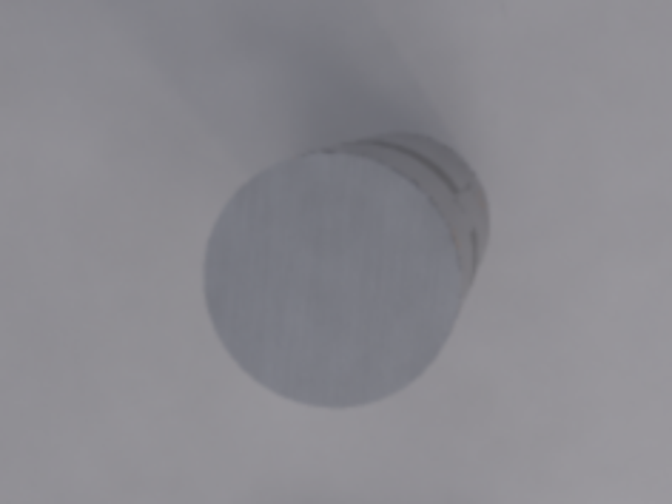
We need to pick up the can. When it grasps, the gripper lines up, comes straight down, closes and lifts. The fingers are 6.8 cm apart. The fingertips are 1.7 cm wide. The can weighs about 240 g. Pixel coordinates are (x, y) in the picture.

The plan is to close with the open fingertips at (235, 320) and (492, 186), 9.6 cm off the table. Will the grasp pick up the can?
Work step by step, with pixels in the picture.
Way in: clear.
The fingers overlap it by 3.8 cm from their tips.
Width at the pads: 5.2 cm
Once gripped, the pads press on it head-on.
Weight: about 240 g
Center of mass: (372, 247), 0.1 cm horizontally from the middle of where it's gripped
The pads can hold that.
Answer: Yes
